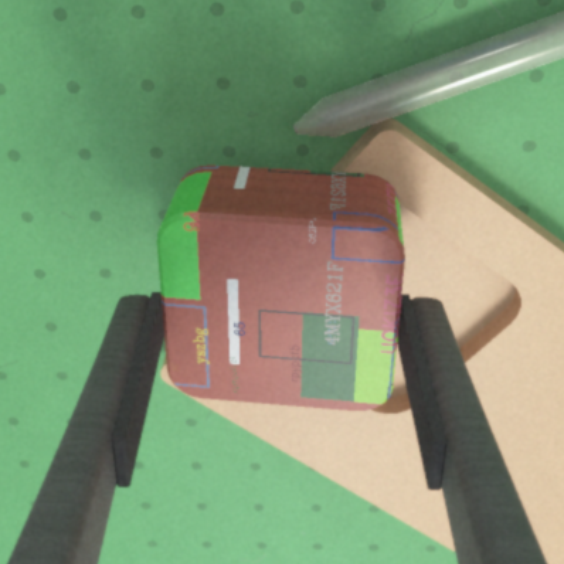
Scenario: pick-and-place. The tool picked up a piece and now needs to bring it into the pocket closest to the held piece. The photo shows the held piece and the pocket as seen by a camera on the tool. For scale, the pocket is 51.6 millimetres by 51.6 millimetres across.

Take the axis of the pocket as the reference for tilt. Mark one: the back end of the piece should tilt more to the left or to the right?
right

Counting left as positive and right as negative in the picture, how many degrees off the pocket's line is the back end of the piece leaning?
3°

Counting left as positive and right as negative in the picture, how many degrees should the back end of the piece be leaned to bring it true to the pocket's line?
-3°

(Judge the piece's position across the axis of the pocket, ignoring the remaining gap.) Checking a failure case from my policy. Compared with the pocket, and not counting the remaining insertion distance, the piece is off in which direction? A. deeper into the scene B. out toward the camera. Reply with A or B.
B

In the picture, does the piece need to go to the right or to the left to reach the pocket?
It needs to go to the right.

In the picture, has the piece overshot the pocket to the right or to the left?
It has overshot to the left.

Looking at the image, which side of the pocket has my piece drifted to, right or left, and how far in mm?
Left, 21.9 mm
